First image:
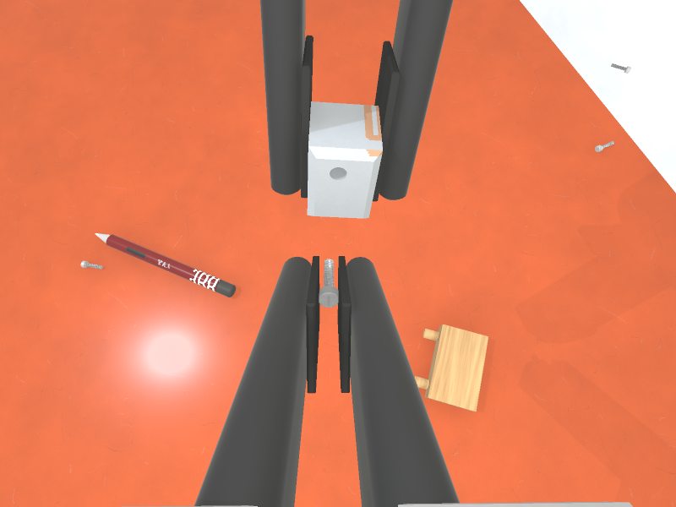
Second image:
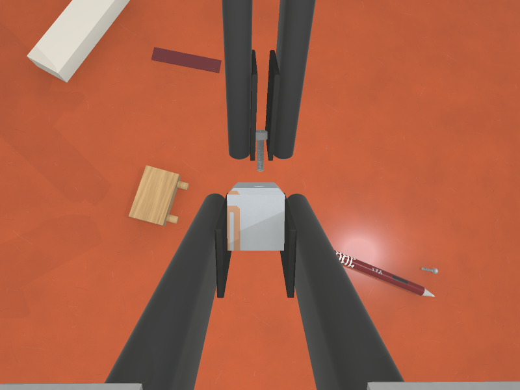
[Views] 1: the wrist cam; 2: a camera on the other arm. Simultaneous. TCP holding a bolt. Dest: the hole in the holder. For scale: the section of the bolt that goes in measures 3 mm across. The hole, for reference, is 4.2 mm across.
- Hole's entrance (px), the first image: [338, 173]
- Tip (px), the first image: [328, 262]
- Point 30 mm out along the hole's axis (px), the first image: [338, 279]
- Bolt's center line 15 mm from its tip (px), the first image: [328, 296]
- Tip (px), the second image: [260, 170]
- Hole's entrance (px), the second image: [260, 186]
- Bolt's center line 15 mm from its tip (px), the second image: [260, 135]
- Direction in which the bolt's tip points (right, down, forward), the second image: [-0.01, 0.91, 0.41]
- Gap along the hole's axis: 0.0037 m
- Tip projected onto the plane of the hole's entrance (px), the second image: [260, 179]
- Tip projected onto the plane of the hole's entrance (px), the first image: [329, 252]
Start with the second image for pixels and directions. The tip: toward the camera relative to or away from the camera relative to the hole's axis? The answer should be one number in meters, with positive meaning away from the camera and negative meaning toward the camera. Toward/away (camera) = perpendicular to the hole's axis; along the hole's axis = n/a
+0.0330
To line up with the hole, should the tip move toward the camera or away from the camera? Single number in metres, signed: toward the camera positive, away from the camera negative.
+0.0330
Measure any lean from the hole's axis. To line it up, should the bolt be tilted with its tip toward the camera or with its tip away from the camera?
Tilt it 17° with its tip toward the camera.
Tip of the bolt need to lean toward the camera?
Yes
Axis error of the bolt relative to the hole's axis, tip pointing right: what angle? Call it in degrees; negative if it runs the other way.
-1
